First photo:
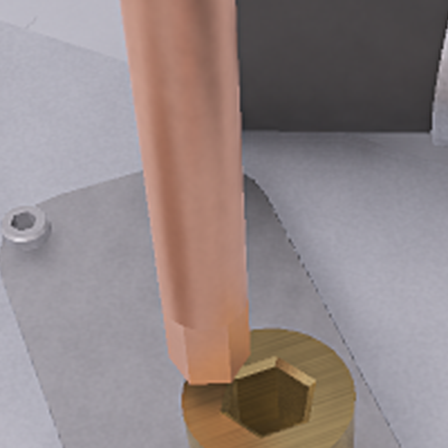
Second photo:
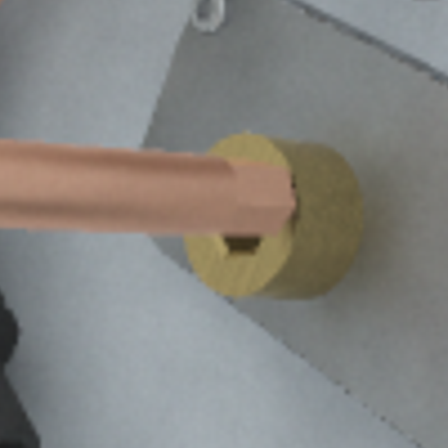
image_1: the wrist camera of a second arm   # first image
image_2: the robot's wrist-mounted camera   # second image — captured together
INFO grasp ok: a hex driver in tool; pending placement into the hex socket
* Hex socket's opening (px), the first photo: [268, 396]
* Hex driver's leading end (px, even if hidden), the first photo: [210, 358]
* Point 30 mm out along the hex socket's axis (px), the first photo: [252, 192]
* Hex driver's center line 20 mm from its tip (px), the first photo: [197, 224]
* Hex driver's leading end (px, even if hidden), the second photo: [272, 198]
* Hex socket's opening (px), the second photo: [238, 214]
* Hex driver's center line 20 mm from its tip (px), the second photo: [144, 192]
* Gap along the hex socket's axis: 1.9 mm
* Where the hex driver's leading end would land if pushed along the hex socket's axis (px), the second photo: [283, 199]
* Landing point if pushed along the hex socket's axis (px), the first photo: [211, 369]
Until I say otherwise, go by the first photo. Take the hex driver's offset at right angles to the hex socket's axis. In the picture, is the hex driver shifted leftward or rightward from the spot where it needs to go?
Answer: It's shifted leftward.
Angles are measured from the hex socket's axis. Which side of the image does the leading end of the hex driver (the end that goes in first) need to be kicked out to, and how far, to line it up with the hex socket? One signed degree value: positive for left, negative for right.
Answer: -2°
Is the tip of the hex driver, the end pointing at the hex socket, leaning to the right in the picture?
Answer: No
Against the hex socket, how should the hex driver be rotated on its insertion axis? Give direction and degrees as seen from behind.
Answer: Anticlockwise 18°
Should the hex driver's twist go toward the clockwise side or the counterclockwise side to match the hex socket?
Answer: counterclockwise
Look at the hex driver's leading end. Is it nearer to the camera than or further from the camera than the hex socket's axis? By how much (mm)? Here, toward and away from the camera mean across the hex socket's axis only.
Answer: 4.6 mm further
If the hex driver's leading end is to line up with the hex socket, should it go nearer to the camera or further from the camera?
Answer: Nearer
